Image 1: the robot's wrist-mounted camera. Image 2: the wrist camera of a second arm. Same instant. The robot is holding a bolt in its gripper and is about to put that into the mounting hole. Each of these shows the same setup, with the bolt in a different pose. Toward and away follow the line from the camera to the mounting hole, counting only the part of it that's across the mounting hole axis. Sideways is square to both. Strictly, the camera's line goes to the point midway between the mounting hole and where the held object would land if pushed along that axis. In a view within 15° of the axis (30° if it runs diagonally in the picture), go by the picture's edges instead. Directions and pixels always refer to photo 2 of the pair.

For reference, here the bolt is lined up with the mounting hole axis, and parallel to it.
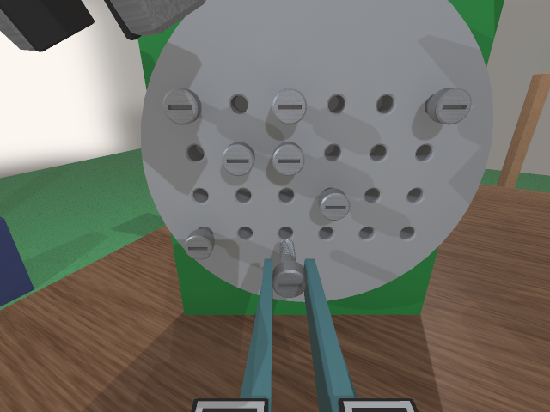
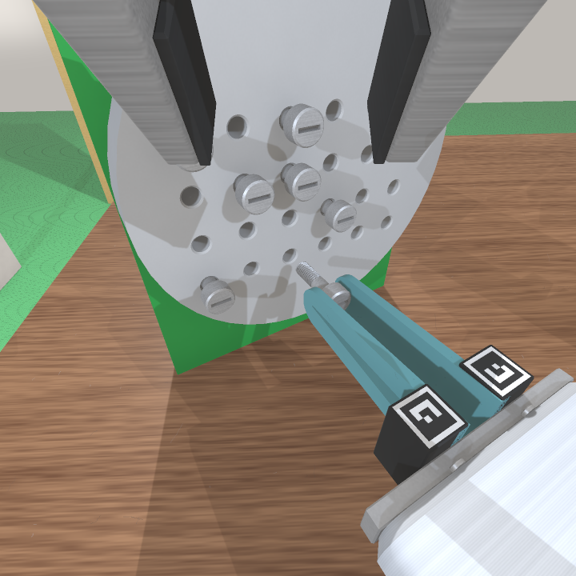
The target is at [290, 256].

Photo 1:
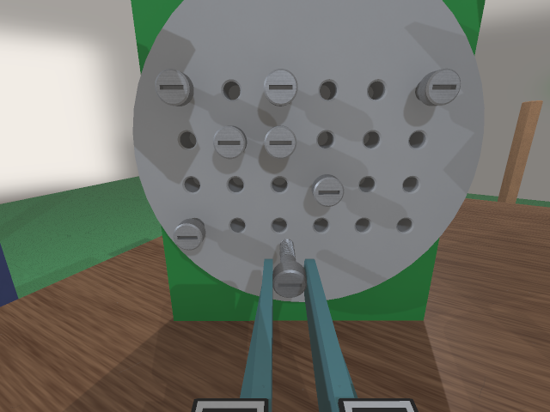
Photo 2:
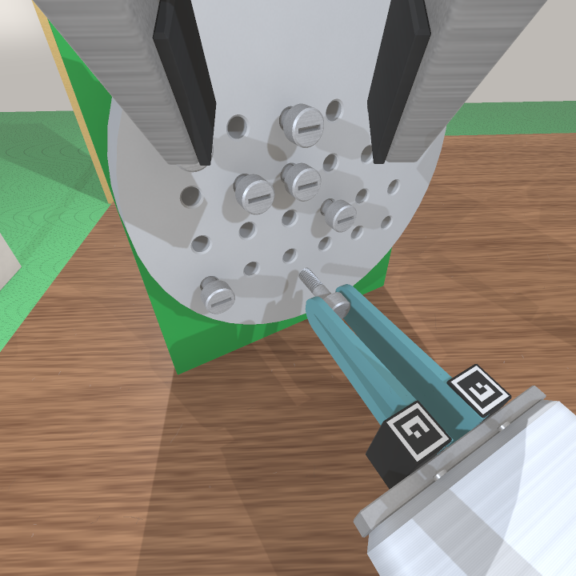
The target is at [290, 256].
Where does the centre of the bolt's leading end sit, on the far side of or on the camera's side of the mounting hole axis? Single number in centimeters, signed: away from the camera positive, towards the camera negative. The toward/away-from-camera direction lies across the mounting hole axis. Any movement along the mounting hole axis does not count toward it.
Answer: 0.85

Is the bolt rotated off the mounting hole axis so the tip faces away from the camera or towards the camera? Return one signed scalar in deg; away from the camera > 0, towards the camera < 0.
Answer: -5
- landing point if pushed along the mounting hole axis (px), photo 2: [296, 265]

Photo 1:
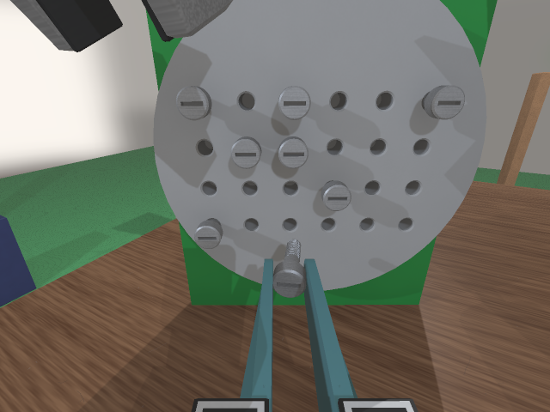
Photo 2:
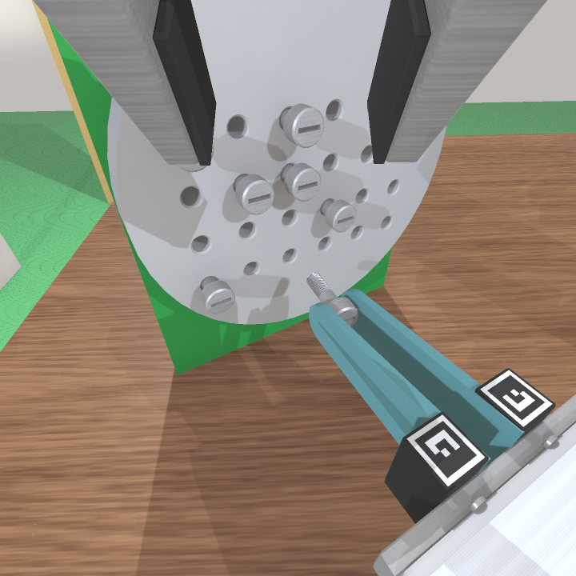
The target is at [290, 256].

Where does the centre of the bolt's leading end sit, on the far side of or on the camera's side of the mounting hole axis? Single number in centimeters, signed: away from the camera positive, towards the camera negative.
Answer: 0.15

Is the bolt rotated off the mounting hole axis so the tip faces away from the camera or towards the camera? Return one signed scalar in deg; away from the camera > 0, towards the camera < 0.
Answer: 5
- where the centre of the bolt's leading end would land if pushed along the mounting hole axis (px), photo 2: [291, 257]

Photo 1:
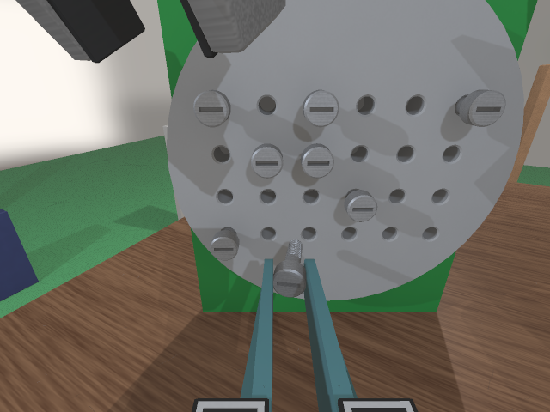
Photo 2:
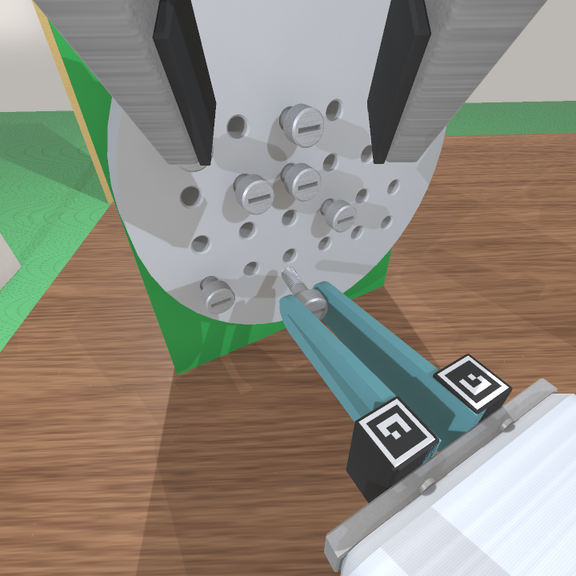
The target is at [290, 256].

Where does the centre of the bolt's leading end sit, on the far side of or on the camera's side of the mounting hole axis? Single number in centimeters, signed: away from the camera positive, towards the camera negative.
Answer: -0.52

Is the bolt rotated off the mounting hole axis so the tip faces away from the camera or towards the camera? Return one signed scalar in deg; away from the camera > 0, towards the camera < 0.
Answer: 7
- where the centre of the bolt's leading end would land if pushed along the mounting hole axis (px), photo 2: [276, 260]
